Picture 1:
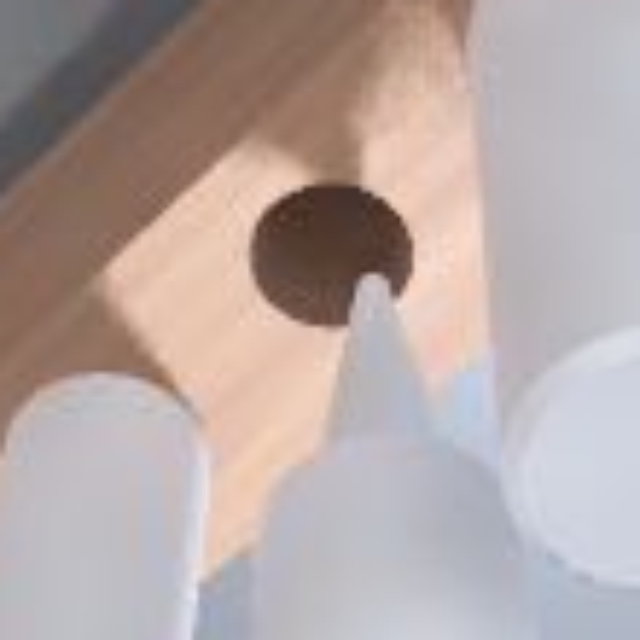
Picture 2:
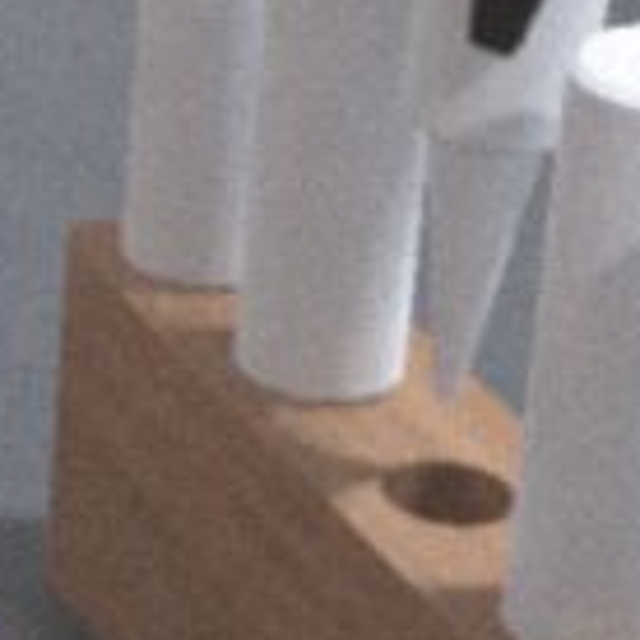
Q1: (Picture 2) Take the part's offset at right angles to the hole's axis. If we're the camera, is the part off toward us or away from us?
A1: away from us
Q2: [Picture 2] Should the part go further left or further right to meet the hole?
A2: right
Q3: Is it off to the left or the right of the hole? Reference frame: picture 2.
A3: left
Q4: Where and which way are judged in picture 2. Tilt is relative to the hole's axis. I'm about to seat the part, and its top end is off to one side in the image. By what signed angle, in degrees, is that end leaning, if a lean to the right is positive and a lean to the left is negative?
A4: 2.8°
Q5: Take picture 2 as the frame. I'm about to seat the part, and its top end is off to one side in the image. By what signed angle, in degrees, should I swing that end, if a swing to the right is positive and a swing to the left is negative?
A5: -2.8°
